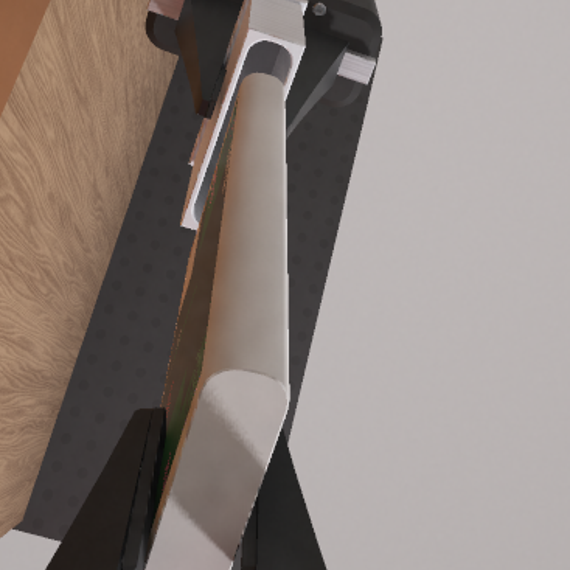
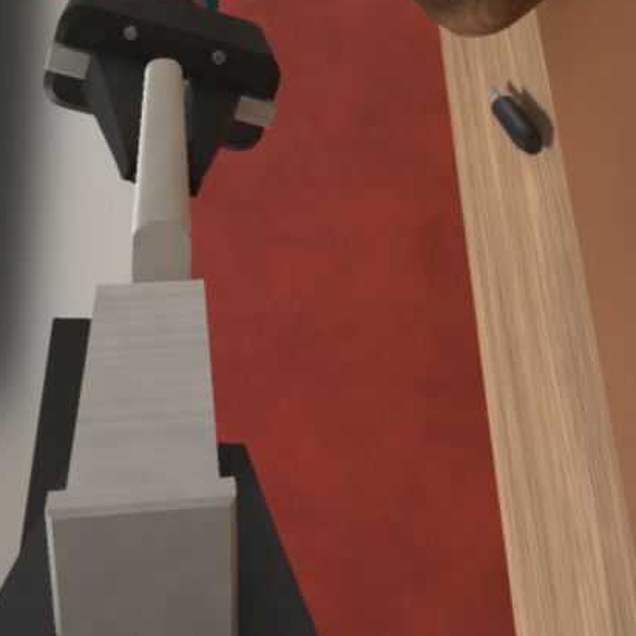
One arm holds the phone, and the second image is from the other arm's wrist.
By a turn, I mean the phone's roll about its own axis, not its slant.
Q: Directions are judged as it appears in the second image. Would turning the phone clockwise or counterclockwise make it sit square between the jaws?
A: clockwise

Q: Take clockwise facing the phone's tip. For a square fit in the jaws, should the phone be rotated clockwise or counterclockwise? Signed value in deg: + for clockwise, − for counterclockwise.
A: +15

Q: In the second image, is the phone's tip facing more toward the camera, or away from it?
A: toward
